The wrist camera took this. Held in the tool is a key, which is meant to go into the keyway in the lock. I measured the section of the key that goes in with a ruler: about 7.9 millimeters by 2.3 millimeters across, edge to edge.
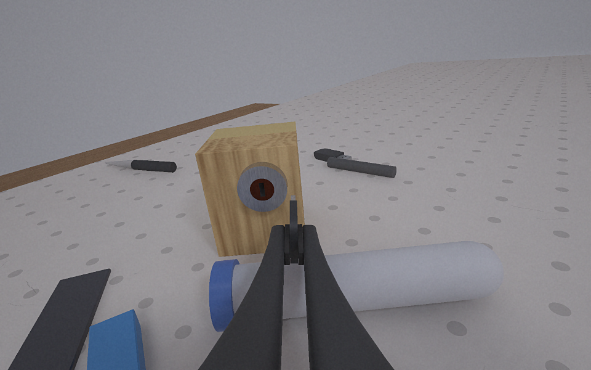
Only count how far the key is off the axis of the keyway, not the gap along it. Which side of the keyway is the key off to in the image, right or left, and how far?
Right, 17.6 mm
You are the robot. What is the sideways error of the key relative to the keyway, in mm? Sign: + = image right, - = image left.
+17.6 mm
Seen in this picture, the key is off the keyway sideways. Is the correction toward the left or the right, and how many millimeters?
Toward the left, 17.6 mm
